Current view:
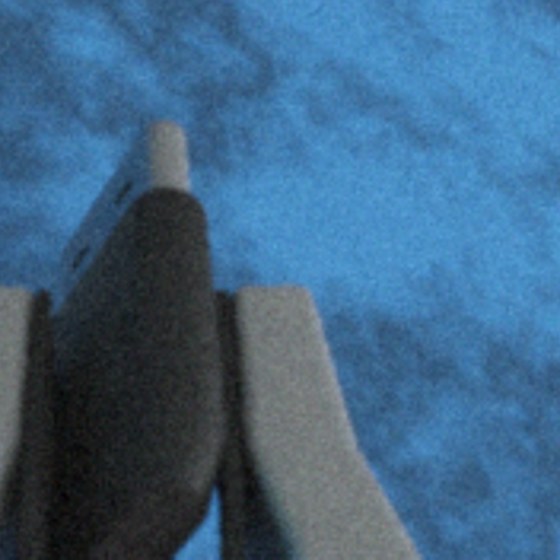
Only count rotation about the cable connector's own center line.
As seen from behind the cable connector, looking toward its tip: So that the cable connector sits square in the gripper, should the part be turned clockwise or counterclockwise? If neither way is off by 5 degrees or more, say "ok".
counterclockwise
